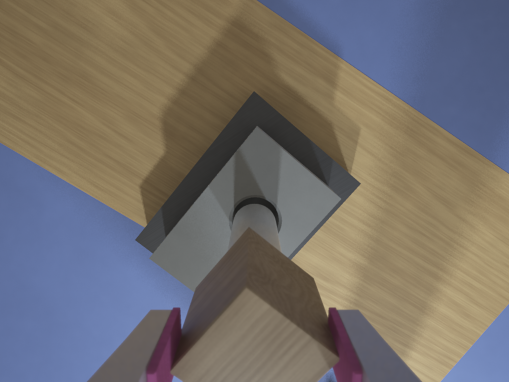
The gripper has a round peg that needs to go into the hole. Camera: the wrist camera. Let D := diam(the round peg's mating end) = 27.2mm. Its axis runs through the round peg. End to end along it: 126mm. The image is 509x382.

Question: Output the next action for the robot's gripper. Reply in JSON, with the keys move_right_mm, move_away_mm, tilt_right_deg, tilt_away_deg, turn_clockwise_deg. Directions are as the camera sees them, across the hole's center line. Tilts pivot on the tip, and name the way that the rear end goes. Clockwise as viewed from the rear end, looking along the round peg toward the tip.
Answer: {"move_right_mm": 0.5, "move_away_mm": -0.9, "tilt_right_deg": -1, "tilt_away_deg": -1, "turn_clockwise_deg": 0}

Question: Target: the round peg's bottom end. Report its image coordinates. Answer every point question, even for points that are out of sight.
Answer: (254, 223)

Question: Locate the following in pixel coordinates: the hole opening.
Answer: (255, 221)

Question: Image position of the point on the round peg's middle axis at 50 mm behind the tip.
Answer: (254, 255)

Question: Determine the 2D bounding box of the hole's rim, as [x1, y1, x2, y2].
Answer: [231, 197, 279, 243]

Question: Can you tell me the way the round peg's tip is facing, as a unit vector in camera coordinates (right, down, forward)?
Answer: [0.00, -0.22, 0.98]

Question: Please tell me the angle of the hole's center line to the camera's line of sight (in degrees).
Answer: 17.0°

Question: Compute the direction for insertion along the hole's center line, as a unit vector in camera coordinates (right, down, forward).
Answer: [0.01, -0.21, 0.98]

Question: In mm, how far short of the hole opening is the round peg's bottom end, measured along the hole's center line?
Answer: 2.6 mm

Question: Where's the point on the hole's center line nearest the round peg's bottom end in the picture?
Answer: (255, 222)

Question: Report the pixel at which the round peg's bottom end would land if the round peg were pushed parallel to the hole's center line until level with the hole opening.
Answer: (254, 222)
